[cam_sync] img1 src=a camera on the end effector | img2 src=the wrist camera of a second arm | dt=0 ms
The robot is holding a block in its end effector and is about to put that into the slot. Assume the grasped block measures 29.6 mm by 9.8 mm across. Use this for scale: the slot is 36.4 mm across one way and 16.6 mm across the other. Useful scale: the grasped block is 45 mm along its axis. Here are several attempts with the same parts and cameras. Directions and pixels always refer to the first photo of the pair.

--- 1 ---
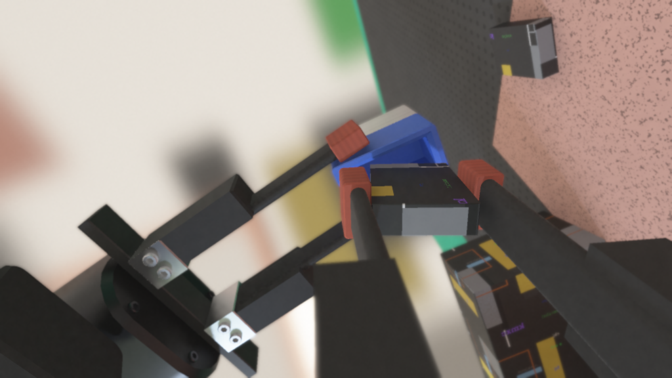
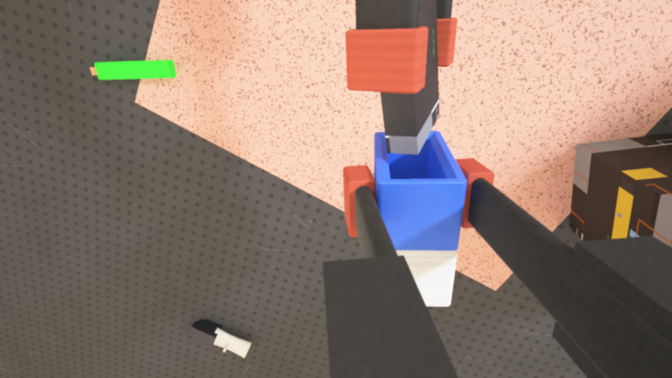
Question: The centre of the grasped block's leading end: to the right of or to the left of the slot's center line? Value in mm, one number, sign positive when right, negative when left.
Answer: 5
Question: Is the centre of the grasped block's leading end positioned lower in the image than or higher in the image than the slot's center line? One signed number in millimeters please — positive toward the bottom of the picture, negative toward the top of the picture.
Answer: -1
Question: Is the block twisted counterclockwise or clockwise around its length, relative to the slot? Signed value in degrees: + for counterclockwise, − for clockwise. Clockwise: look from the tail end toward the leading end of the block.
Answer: -21.7
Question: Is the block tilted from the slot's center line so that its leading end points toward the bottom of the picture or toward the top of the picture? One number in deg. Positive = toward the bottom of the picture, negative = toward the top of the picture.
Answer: 4.1
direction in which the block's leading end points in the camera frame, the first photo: [0.08, -0.32, 0.95]

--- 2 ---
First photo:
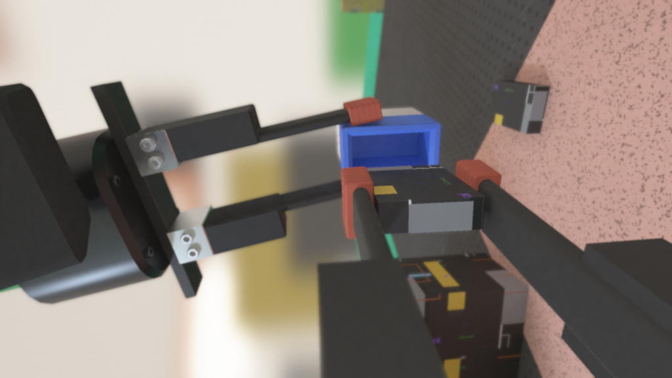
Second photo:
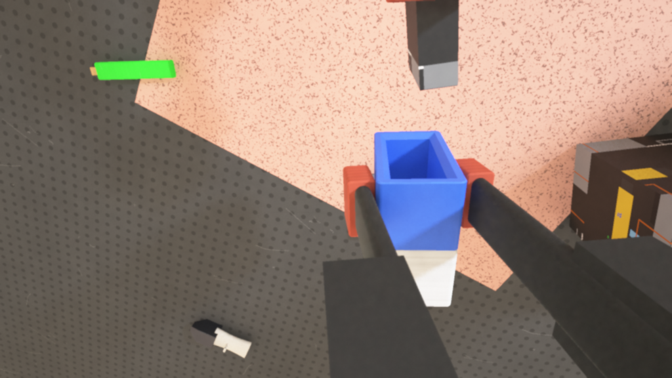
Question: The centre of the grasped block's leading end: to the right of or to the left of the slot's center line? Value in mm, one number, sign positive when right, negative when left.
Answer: -1
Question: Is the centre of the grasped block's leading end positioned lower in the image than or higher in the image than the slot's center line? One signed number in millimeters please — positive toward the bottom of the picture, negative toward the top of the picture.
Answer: 4
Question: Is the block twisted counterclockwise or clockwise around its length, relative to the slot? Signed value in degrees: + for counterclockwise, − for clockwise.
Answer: 0.0
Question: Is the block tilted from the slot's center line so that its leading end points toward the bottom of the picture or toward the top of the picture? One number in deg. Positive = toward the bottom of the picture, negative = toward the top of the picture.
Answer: 5.8
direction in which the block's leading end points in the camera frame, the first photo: [-0.01, -0.26, 0.96]
